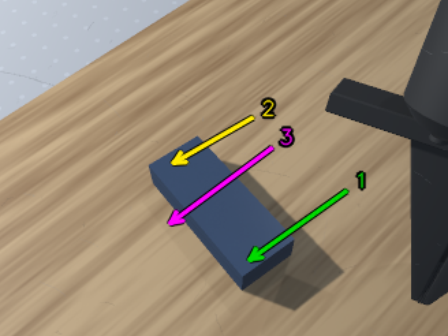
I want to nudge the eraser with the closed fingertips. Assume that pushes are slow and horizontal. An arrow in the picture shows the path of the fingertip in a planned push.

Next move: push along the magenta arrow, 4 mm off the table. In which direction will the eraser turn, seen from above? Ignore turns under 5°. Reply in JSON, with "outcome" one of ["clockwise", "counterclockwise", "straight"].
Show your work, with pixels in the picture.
The push goes from (271, 148) to (170, 222).
In the picture, it goes mostly left.
The center of mass is at (218, 209).
The push's line passes above the center of mass.
Pushing left, above the center of mass, turns it counterclockwise.
Answer: {"outcome": "counterclockwise"}
